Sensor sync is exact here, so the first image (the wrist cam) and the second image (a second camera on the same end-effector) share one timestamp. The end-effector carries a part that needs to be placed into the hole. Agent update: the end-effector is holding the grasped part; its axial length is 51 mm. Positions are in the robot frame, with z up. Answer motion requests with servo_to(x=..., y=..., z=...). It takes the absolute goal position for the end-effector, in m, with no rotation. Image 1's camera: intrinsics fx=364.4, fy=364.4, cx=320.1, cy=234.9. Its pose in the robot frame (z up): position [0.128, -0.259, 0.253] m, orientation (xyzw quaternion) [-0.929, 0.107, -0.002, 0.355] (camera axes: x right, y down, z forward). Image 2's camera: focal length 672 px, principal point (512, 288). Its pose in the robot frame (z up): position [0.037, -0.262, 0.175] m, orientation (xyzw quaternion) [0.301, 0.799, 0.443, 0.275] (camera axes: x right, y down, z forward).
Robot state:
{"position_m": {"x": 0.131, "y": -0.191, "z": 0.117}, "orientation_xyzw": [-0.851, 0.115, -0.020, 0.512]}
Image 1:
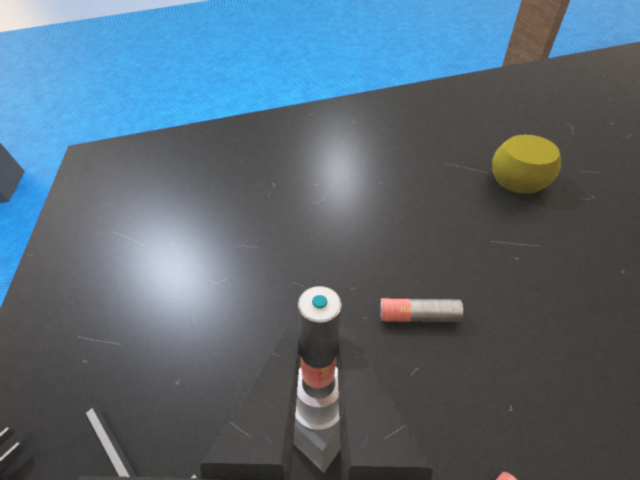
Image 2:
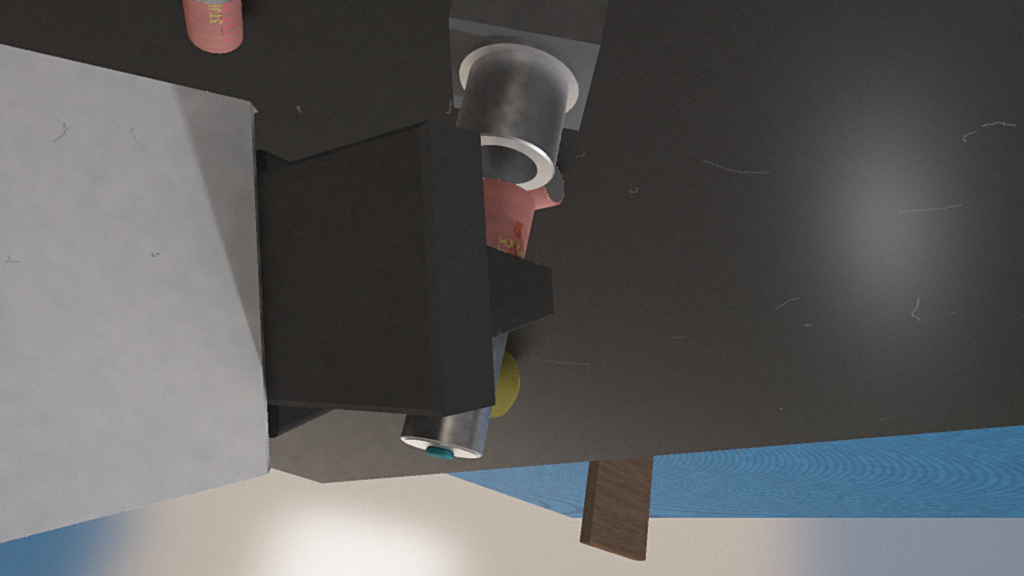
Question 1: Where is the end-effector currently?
{"x": 0.131, "y": -0.191, "z": 0.117}
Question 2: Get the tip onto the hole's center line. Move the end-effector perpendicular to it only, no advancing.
servo_to(x=0.131, y=-0.192, z=0.117)
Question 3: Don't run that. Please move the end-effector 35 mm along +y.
servo_to(x=0.131, y=-0.156, z=0.117)
